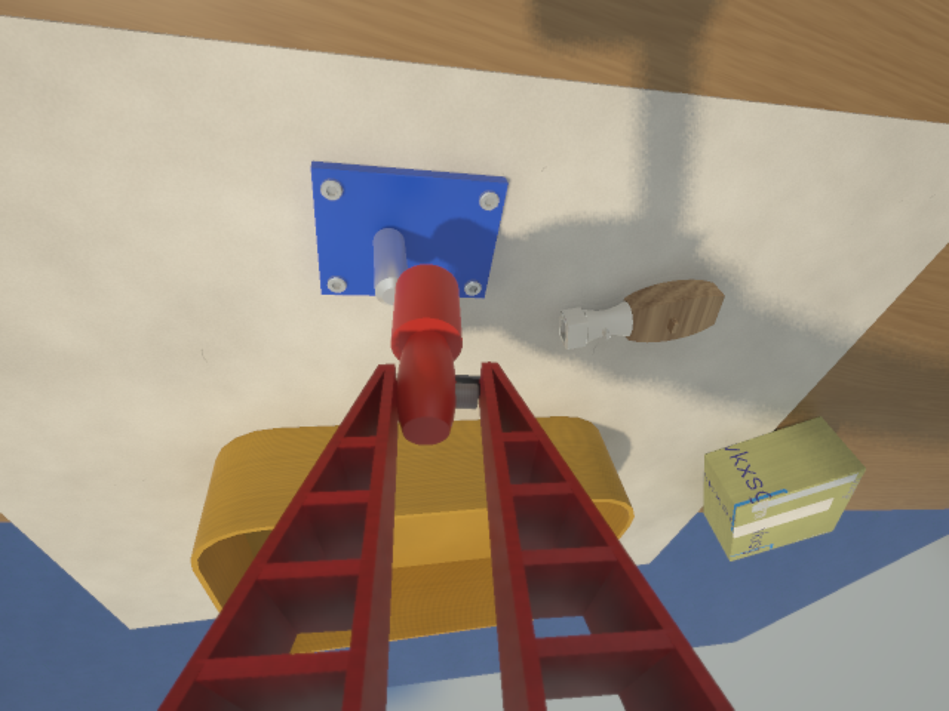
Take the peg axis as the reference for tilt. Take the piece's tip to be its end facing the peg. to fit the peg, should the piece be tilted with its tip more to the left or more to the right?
left
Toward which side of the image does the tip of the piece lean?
Right
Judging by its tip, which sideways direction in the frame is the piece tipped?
Right
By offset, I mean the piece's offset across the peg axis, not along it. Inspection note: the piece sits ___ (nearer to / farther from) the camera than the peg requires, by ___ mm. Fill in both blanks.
Nearer to, 2.9 mm
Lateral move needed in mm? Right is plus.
-9.4 mm
